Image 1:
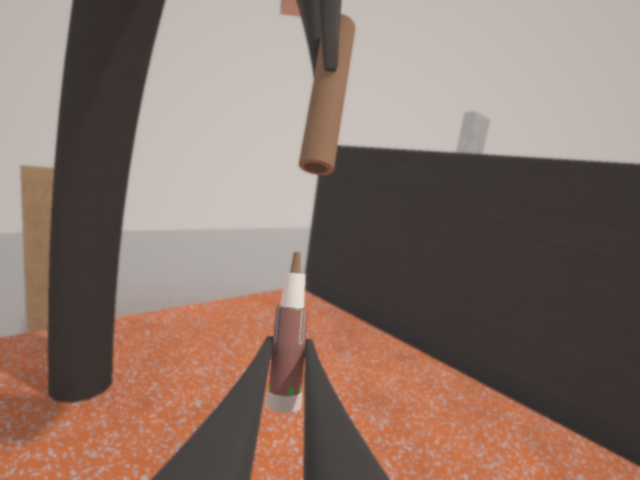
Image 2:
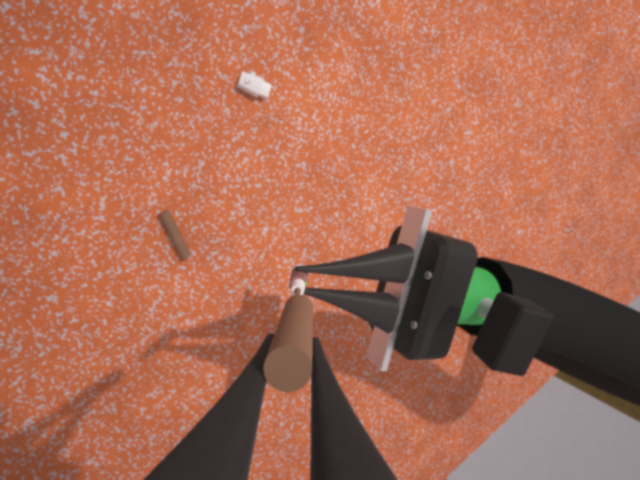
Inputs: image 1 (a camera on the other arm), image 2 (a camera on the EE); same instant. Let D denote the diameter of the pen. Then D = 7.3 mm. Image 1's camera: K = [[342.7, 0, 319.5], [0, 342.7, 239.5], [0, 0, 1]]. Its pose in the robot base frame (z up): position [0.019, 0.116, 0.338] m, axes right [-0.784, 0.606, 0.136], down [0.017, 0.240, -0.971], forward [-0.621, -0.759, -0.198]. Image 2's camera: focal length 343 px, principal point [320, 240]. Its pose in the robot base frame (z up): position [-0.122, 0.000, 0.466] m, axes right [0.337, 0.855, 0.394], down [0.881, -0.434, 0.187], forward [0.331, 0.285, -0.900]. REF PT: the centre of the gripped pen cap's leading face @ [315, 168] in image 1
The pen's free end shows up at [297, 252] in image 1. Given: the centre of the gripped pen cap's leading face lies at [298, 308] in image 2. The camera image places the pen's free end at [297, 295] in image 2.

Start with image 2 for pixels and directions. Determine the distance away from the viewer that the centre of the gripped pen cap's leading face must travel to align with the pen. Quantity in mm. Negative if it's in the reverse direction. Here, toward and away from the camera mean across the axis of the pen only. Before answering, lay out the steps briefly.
Image 2: leading end at [298, 308], pen at [297, 295]
Image 1: leading end at [315, 168], pen at [297, 252]
Let g be the gap along the axis, d the offset away from image 2's camera, and s the offset to the right in image 2
s ≈ 1.3 mm
In image 2 it looks 5.5 mm out along the axis: 0.31 g + 0.95 d - 0.01 s = 5.5
In image 1 it looks 29.0 mm out along the axis: 0.99 g + 0.02 d + 0.13 s = 29.0
Solving: g = 29.2 mm, d = -3.7 mm
Answer: 3.7
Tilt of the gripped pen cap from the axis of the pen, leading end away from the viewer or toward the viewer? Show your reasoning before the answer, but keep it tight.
If it were straight, the gripped pen cap would be seen about 20° from end-on
It's seen about 15° from end-on
Its back end leans 20 - 15 = 5° toward the viewer, so its leading end points away from the viewer
Answer: Away
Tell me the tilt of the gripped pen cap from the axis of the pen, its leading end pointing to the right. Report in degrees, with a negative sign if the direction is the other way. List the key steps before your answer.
Leading end at [298, 308]
50 mm back along its center line: [289, 357]
If it were straight, that would be at [293, 372]
The difference has a component of 5.2 px to the left
At about 3.67 px/mm, that's 5.2 / 3.67 = 1.4 mm
Its back end leans asin(1.4 / 50) = 2° that way, so its leading end points to the right
Answer: 2
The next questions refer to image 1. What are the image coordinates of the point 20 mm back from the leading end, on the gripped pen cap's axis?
[324, 115]
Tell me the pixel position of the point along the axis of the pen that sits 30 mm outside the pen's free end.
[304, 165]
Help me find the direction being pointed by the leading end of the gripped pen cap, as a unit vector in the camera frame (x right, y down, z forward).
[-0.15, 0.97, -0.21]
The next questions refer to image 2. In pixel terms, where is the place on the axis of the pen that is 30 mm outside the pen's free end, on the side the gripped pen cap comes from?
[294, 317]
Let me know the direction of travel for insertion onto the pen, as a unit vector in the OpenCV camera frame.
[-0.03, -0.15, 0.99]
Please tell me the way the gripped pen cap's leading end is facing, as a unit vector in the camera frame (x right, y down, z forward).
[-0.01, -0.07, 1.00]
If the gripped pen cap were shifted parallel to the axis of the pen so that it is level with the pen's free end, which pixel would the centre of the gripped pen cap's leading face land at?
[300, 288]
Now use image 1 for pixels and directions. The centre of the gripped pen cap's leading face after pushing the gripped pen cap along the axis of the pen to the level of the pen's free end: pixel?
[308, 253]
